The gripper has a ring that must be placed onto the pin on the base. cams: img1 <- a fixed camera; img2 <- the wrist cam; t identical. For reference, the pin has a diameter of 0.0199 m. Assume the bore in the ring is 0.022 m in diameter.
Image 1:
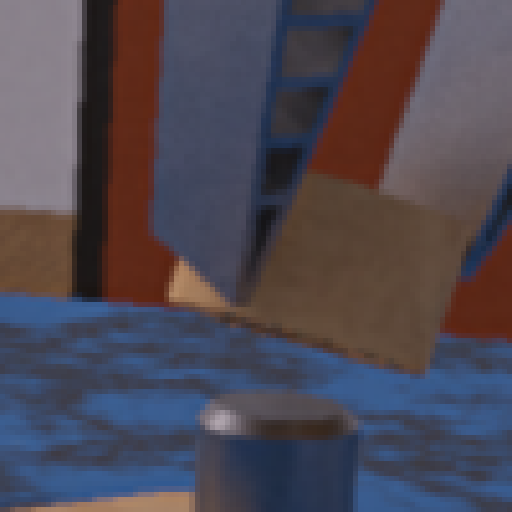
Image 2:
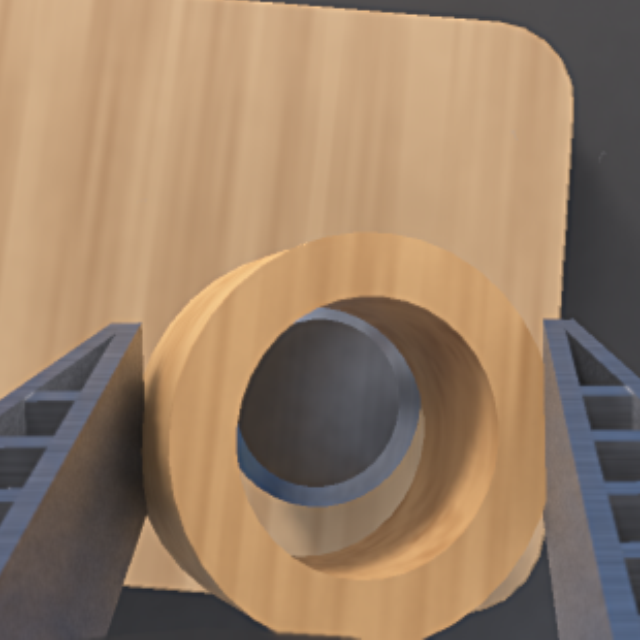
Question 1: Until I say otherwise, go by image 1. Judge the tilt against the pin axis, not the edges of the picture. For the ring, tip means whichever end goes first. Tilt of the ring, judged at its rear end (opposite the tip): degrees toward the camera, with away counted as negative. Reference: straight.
-14°
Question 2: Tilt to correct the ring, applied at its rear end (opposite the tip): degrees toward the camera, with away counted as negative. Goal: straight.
14°
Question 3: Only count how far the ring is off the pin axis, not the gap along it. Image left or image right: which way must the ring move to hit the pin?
Image left
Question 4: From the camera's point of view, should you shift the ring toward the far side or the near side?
The far side
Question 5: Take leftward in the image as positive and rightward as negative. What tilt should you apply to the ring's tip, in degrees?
-14°
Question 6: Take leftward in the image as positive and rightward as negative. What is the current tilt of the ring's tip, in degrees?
14°
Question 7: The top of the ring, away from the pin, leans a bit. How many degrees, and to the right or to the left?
14° to the right
